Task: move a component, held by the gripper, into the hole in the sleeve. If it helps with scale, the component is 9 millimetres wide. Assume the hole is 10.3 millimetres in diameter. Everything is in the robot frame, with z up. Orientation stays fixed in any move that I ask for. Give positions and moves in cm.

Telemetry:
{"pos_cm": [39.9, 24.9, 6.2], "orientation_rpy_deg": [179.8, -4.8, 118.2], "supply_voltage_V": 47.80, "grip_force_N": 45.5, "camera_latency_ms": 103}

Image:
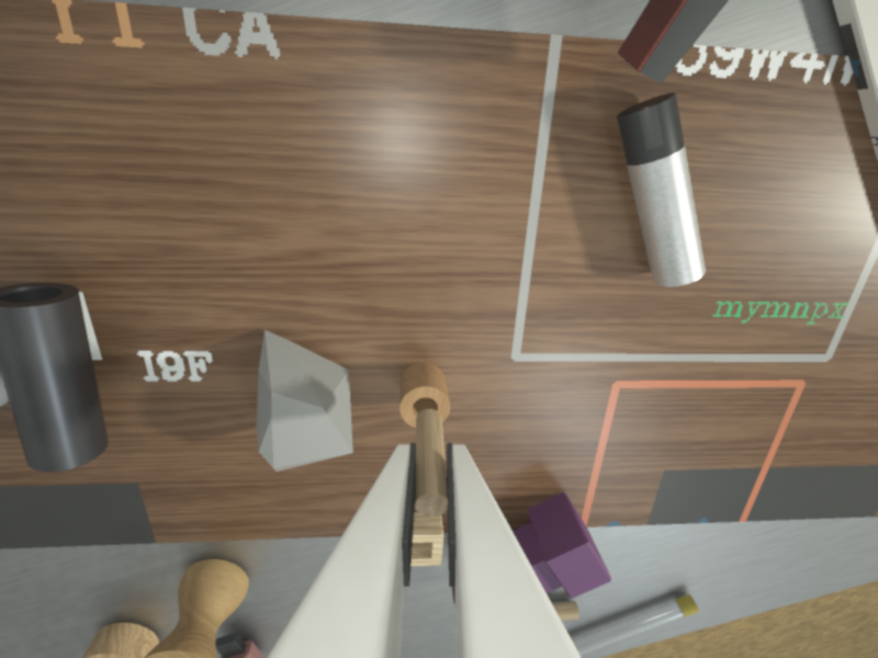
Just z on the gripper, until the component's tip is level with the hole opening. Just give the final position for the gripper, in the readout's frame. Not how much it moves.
[39.9, 24.9, 4.3]
